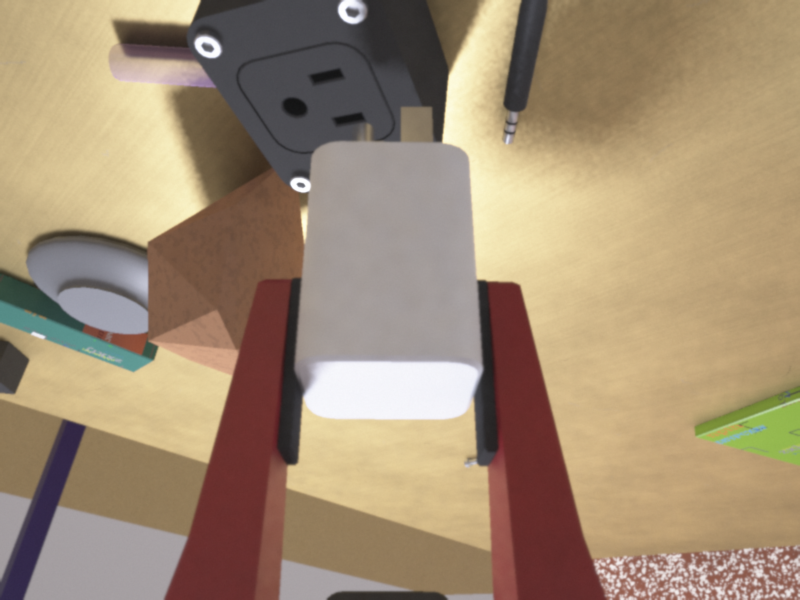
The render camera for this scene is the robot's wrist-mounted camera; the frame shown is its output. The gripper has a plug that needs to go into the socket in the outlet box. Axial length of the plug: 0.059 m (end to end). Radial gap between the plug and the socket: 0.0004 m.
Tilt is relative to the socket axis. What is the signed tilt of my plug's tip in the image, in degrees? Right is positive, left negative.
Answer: -6°

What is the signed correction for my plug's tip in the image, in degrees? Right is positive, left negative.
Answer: 6°

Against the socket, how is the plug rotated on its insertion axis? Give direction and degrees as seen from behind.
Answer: Clockwise 20°

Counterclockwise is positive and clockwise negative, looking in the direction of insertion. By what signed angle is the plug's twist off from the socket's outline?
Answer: -20°

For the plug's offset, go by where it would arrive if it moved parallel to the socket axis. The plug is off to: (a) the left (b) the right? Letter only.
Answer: b

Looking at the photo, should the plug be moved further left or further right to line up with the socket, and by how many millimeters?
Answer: Further left, 16.9 mm

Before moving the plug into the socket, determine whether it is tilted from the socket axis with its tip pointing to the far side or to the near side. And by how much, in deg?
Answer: 2° to the near side

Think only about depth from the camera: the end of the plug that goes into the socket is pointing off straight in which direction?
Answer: Toward the camera

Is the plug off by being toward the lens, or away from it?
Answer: Toward the lens, 7.2 mm.
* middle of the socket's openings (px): (317, 103)
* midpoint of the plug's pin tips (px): (391, 129)
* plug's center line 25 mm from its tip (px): (390, 227)
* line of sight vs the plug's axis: 48°
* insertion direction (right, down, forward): [0.10, -0.85, 0.51]
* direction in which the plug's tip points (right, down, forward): [0.00, -0.89, 0.46]
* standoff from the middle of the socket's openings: 10.2 mm
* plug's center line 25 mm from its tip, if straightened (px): (377, 222)
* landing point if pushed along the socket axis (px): (396, 96)
